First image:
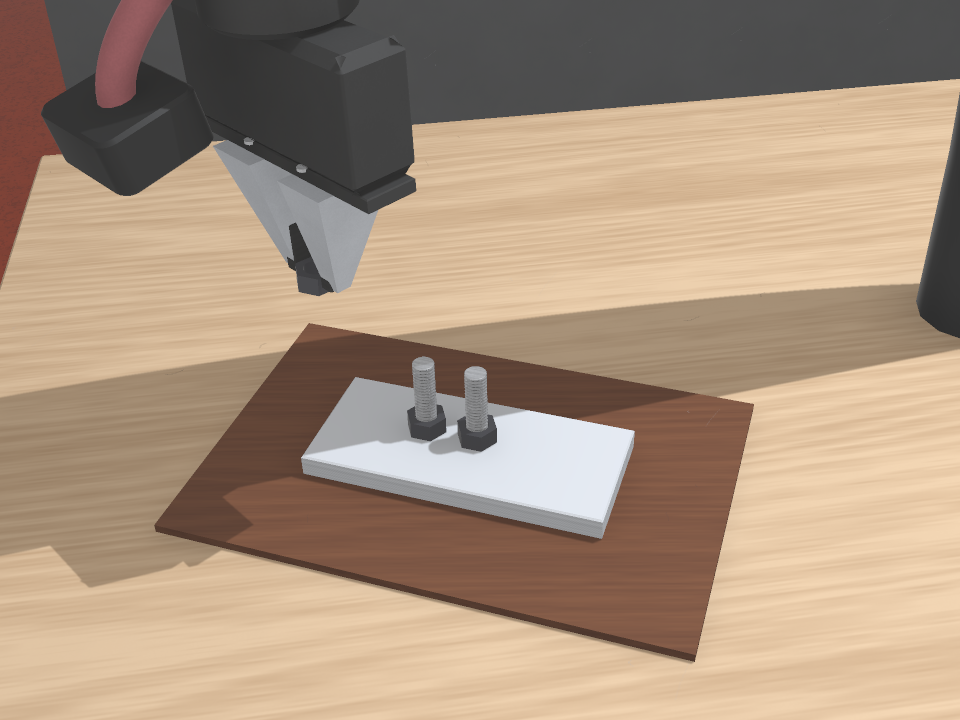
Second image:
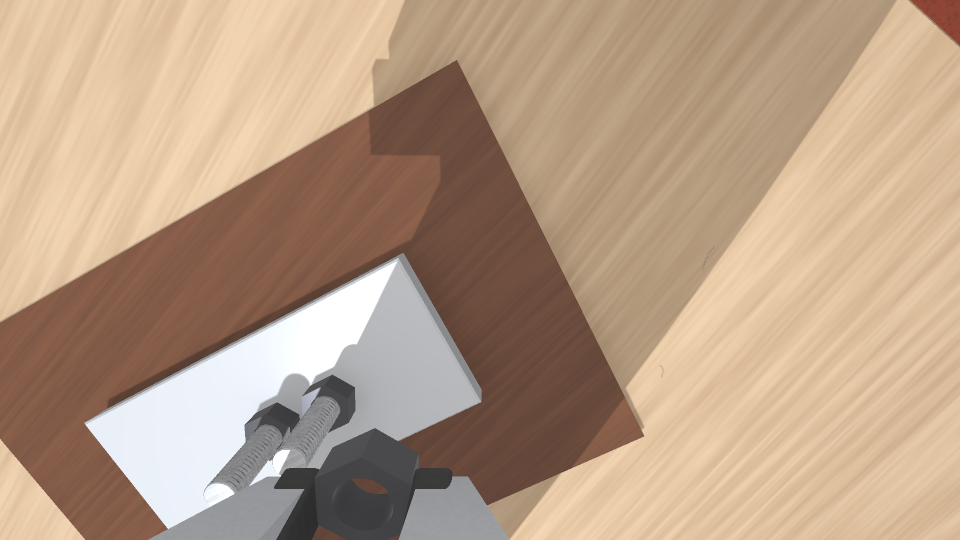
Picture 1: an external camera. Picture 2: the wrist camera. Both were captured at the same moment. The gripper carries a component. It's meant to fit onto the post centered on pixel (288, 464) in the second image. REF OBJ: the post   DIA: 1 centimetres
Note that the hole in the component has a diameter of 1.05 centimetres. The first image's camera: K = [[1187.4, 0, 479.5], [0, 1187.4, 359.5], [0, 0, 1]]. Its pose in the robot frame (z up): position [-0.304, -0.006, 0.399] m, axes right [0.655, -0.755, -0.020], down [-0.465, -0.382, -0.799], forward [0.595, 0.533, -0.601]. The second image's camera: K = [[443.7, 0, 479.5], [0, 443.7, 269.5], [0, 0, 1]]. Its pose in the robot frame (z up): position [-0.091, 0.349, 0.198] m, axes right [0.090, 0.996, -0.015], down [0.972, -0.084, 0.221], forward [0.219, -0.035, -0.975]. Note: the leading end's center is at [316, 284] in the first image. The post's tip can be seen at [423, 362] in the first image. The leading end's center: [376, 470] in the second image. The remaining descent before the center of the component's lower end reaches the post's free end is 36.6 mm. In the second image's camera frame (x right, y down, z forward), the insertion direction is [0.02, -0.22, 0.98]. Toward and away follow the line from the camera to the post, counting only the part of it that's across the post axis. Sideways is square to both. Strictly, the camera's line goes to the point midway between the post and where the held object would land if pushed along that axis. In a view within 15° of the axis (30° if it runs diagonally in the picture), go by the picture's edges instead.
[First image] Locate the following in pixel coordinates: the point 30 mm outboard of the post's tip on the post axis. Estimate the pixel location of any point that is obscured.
[419, 305]
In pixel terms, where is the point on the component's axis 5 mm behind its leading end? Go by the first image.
[316, 274]
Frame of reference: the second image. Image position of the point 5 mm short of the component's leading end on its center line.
[368, 489]
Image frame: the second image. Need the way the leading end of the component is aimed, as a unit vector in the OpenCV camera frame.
[0.05, -0.24, 0.97]
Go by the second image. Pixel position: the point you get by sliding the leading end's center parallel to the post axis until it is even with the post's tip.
[409, 380]
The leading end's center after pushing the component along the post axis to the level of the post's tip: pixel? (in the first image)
[325, 354]
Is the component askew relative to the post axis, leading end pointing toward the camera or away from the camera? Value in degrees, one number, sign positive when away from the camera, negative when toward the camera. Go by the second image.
-2
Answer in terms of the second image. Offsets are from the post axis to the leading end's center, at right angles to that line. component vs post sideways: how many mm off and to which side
17.9 mm, right
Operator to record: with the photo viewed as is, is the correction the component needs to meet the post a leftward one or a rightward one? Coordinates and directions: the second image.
Leftward
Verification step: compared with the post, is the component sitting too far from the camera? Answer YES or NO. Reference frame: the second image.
NO
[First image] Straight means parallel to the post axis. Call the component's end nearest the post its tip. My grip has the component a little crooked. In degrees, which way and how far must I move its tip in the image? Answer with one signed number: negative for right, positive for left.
-2°
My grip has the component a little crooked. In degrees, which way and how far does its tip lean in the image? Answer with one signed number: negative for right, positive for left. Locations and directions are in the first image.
2°
